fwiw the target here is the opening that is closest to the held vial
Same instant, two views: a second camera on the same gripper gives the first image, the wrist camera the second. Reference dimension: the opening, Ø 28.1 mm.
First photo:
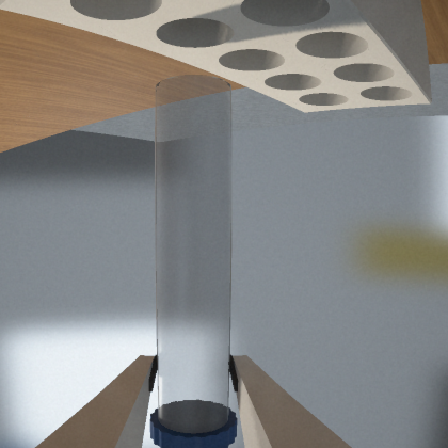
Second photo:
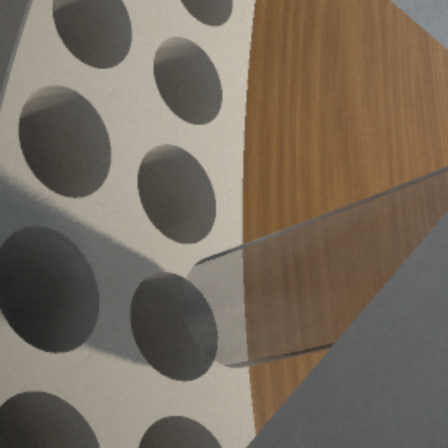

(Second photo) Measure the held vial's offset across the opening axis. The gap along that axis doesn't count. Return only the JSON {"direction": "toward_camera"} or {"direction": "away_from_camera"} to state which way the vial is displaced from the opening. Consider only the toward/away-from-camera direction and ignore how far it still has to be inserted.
{"direction": "away_from_camera"}

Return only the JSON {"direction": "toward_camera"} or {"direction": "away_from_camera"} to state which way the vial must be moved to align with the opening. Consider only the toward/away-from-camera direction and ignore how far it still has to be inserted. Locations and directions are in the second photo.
{"direction": "toward_camera"}
